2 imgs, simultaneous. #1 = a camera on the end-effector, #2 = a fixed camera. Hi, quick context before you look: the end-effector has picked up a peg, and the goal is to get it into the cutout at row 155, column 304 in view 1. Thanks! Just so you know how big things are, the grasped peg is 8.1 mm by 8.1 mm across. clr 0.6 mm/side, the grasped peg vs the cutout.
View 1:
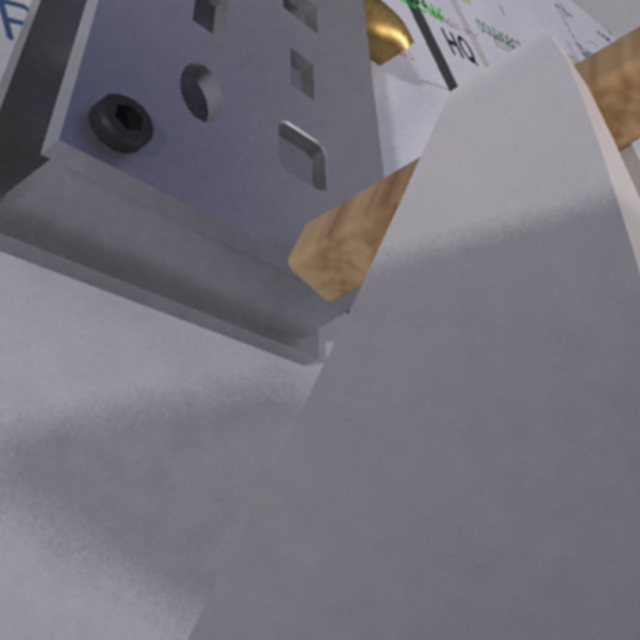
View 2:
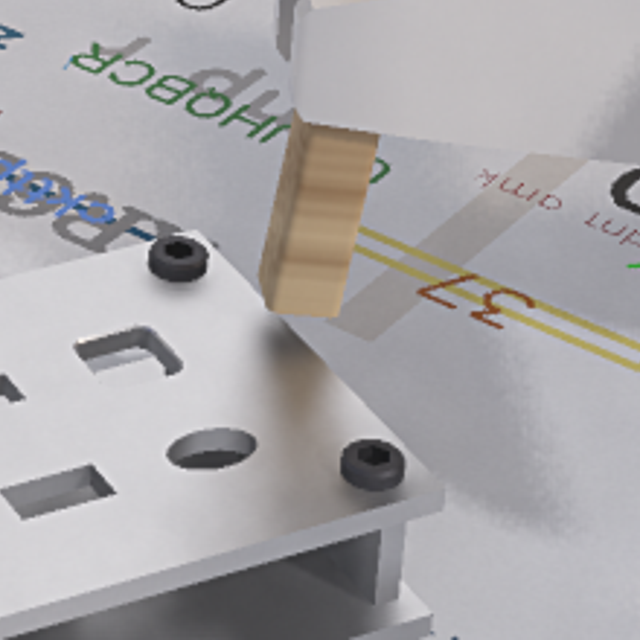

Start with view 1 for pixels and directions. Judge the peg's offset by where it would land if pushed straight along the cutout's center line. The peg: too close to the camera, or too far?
Too close
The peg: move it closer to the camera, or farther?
Farther
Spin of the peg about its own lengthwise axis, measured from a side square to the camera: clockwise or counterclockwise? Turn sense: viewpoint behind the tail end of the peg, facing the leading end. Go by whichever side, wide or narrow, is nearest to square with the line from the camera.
counterclockwise
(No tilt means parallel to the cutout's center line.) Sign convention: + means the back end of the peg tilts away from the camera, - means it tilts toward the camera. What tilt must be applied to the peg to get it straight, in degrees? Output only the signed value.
+7
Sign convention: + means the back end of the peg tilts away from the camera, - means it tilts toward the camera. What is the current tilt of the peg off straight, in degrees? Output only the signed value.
-7
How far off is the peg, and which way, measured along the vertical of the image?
13.1 mm toward the bottom
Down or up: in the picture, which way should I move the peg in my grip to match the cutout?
up
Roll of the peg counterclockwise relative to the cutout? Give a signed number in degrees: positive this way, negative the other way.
-22
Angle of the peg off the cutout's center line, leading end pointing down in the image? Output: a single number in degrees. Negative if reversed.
-2
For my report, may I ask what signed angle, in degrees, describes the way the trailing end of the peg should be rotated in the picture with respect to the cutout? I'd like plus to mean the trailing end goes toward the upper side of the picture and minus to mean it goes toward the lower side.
+2°
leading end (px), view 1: (319, 262)
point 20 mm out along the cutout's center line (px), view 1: (410, 83)
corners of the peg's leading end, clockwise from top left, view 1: (308, 219), (351, 260), (332, 306), (285, 263)
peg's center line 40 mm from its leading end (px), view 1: (585, 112)
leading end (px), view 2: (298, 293)
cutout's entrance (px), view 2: (128, 356)
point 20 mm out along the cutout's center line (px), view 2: (139, 196)
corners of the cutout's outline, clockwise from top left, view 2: (69, 343), (145, 323), (187, 369), (110, 389)
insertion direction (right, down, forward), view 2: [-0.05, 0.91, 0.41]
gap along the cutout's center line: 2.9 mm
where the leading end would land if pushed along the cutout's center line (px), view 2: (296, 316)
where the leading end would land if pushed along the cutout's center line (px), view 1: (303, 272)
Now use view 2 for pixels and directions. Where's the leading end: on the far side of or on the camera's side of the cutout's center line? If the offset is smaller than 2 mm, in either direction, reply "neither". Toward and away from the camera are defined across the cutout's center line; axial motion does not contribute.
far side
